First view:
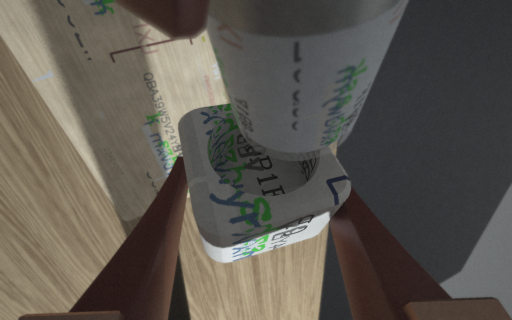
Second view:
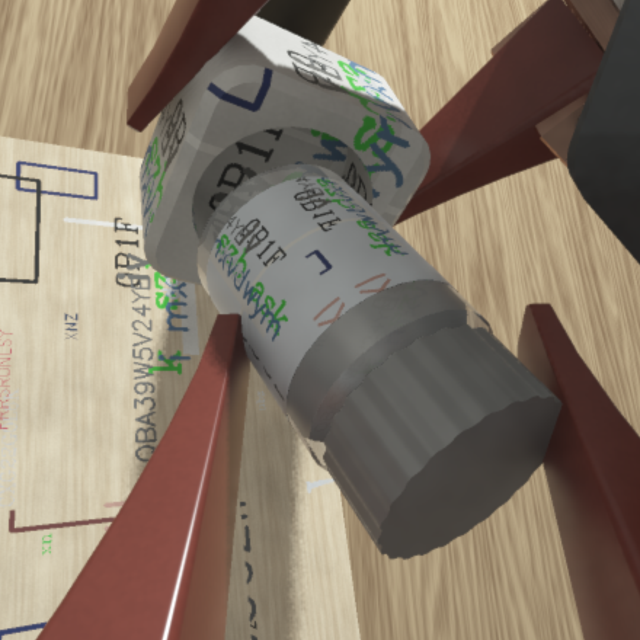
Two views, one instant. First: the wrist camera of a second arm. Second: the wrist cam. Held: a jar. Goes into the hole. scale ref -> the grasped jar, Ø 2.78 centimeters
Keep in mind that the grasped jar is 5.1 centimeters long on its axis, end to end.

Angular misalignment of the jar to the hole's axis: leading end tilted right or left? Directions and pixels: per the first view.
Right
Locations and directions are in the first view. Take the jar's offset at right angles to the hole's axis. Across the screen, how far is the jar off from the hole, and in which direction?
6 mm to the right
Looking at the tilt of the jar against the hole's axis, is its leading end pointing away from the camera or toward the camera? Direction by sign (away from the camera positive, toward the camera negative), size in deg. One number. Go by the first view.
13
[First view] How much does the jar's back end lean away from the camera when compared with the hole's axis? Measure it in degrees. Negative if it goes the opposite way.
-13
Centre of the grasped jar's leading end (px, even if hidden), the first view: (293, 113)
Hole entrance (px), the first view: (264, 146)
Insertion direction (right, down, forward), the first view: [-0.07, 0.60, 0.80]
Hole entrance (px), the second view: (285, 210)
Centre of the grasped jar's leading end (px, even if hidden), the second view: (276, 236)
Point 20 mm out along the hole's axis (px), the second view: (309, 281)
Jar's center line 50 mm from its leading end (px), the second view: (468, 473)
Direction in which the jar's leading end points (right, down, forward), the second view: [-0.54, -0.61, 0.59]
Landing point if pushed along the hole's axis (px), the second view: (263, 190)
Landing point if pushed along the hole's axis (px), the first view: (284, 148)
